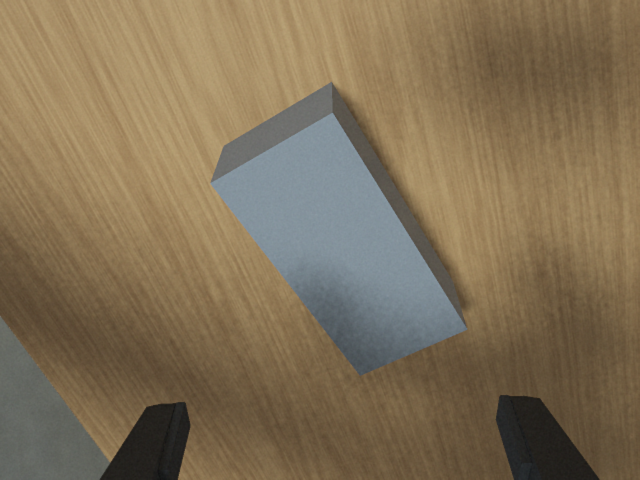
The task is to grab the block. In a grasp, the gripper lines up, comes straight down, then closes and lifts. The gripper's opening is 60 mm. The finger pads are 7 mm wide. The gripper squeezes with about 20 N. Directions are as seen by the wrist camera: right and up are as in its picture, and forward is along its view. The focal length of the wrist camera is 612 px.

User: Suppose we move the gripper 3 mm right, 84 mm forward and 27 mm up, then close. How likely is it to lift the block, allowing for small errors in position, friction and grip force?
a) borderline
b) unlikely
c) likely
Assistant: a

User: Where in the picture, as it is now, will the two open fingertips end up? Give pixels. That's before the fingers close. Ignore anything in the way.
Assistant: [251, 260] and [431, 255]

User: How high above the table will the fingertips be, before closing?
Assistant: 30 mm

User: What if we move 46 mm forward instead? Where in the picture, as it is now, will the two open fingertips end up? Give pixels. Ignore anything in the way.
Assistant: [224, 365] and [447, 360]

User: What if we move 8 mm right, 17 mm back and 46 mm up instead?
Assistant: [212, 168] and [571, 156]

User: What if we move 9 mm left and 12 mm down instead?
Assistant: [145, 474] and [452, 469]

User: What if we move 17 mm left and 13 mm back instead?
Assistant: [73, 434] and [418, 427]
